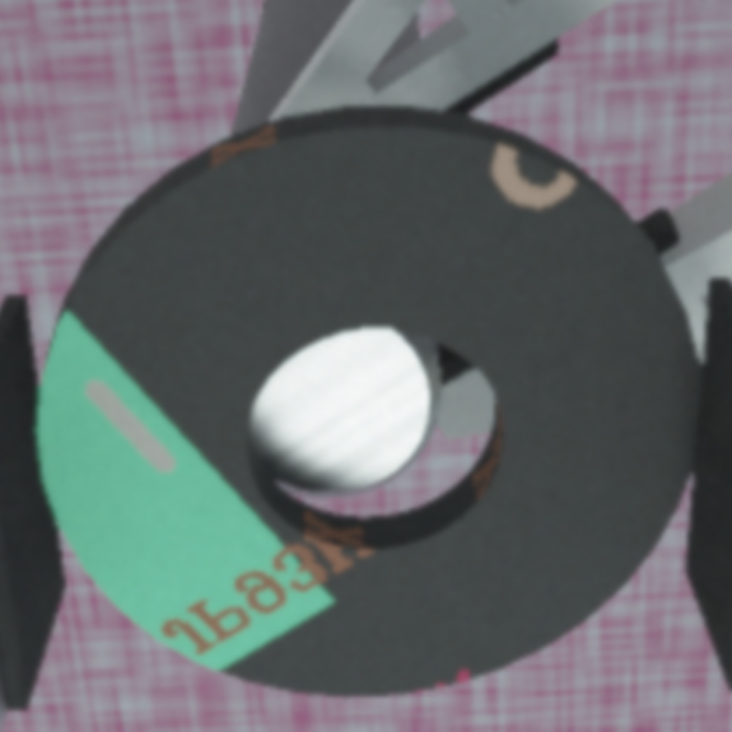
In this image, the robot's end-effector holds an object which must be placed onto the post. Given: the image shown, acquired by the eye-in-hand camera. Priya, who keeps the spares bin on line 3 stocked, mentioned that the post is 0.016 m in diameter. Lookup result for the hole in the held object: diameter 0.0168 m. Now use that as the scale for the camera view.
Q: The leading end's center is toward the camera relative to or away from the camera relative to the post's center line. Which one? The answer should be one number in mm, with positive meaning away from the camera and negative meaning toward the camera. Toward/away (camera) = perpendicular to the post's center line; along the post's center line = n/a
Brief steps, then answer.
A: Leading end at (371, 413), post at (326, 403)
Gap along the axis ≈ 2.5 mm
Pushed straight on, it lands at (370, 397)
Its miss has a component of 6.4 px toward the camera
Scale that way ≈ 13.15 px/mm
Offset = 6.4 / 13.15 = 0.5 mm
Final answer: -0.5
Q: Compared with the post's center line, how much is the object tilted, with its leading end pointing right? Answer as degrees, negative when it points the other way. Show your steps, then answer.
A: Leading end at (371, 413)
10 mm back along its center line: (383, 495)
If it were straight, that would be at (372, 483)
The difference has a component of 10.6 px right
At about 16.19 px/mm, that's 10.6 / 16.19 = 0.7 mm
Its tail end leans asin(0.7 / 10) = 4° that way, so its leading end points left
Final answer: -4
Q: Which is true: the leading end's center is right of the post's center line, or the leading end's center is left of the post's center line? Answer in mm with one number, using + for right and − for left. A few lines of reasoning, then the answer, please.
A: Leading end at (371, 413), post at (326, 403)
Gap along the axis ≈ 2.5 mm
Pushed straight on, it lands at (370, 397)
Its miss has a component of 44.6 px right
Scale that way ≈ 14.52 px/mm
Offset = 44.6 / 14.52 = 3.1 mm
Final answer: 3.1
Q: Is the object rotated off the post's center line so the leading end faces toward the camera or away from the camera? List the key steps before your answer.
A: Leading end at (371, 413)
10 mm back along its center line: (383, 495)
If it were straight, that would be at (372, 483)
The difference has a component of 12.4 px away from the camera
At about 14.24 px/mm, that's 12.4 / 14.24 = 0.9 mm
Its tail end leans asin(0.9 / 10) = 5° that way, so its leading end points toward the camera
Final answer: toward
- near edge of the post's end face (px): (326, 309)
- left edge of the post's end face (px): (224, 403)
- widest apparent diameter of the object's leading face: 643 px
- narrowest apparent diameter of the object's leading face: 553 px
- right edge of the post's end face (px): (427, 404)
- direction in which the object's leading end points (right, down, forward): [-0.09, -0.54, 0.84]
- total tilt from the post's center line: 6°
